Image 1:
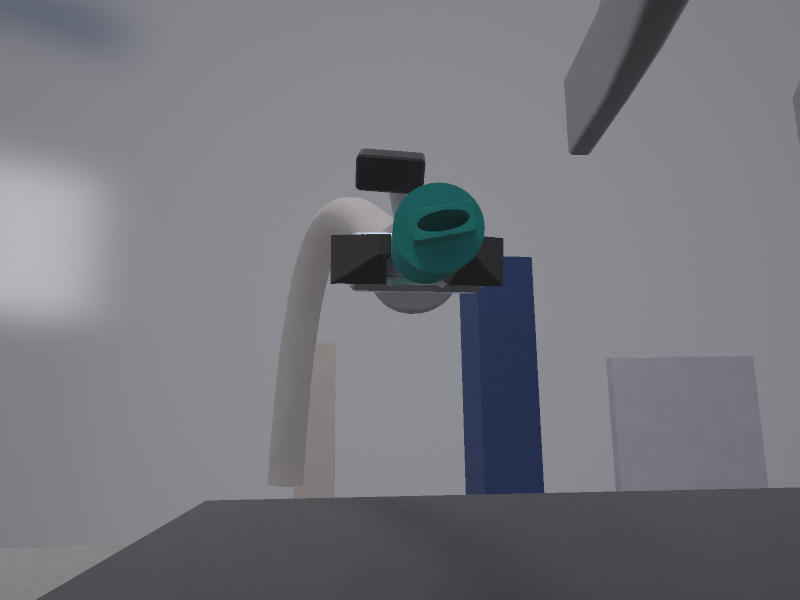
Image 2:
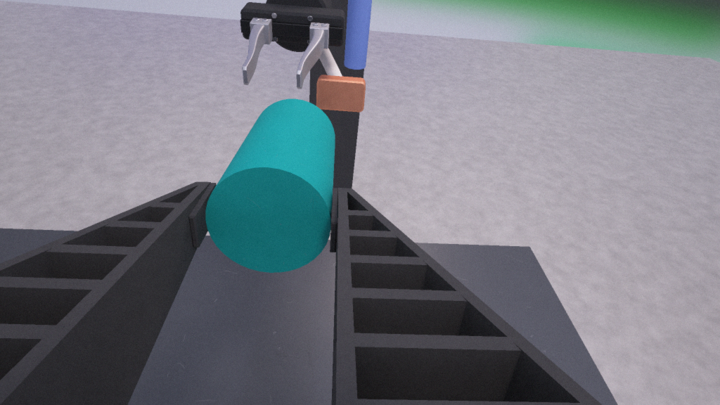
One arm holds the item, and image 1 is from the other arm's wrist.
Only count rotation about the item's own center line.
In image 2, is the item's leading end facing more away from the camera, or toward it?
away
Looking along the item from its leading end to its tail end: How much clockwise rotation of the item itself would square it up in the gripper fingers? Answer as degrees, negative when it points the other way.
11
